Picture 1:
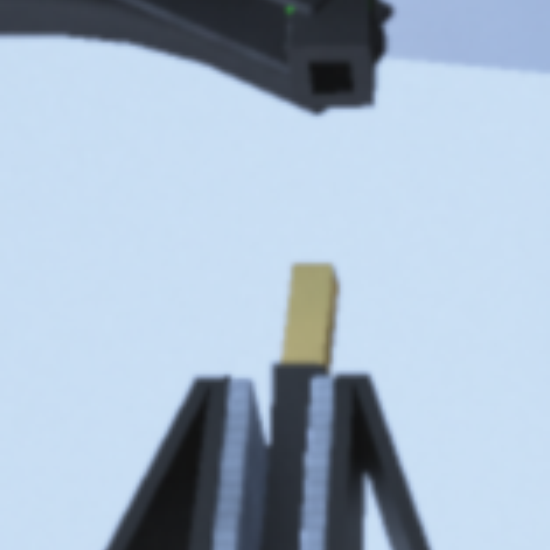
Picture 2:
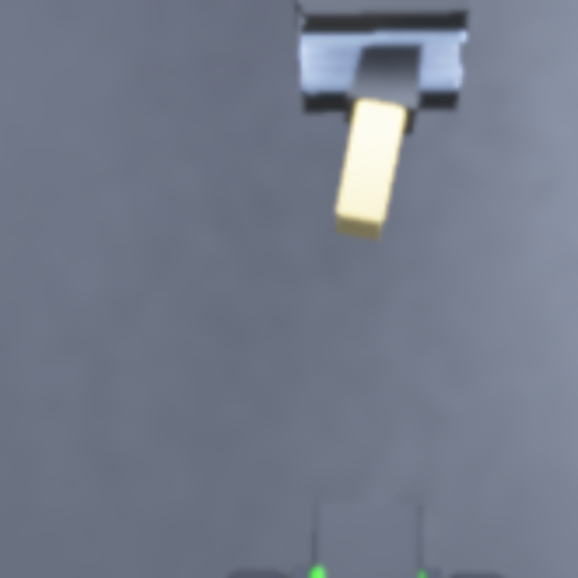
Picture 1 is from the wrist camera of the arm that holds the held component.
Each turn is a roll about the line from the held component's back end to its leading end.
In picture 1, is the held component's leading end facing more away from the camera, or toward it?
away
